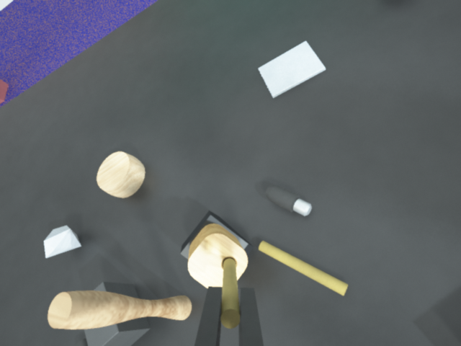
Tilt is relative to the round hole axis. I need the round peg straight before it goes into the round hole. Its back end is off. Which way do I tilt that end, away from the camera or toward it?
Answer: Away from the camera.

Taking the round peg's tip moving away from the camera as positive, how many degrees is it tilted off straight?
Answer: 3°

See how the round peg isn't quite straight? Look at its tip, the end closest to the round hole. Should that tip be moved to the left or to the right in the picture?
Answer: Left
